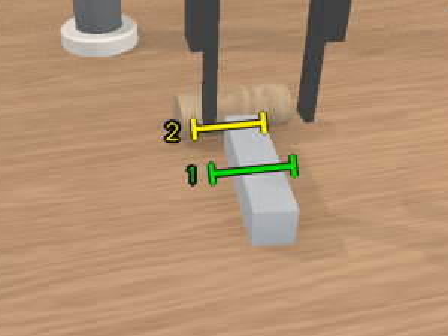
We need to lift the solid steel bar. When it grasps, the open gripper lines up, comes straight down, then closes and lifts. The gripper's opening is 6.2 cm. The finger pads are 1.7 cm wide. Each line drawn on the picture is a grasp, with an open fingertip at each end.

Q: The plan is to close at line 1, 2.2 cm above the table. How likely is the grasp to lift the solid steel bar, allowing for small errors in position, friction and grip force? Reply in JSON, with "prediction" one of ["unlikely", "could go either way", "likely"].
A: {"prediction": "likely"}
